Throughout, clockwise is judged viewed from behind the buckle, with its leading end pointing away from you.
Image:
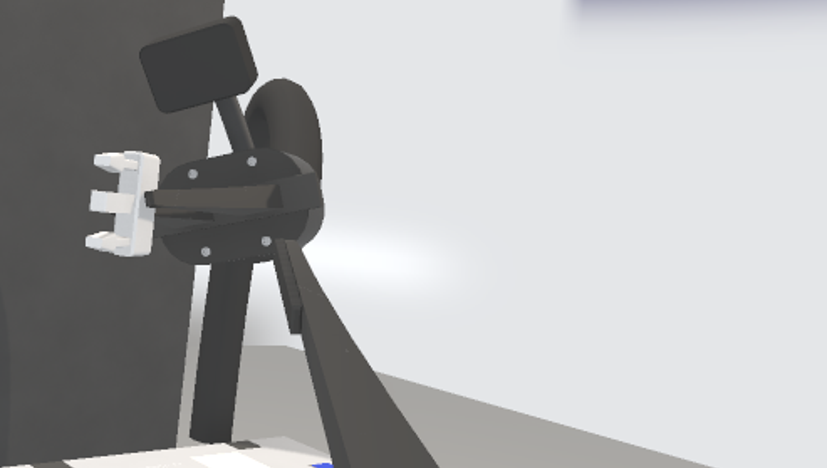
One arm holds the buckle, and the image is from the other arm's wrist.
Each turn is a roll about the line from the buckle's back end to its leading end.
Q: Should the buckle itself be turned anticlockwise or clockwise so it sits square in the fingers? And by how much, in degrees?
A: 16° clockwise
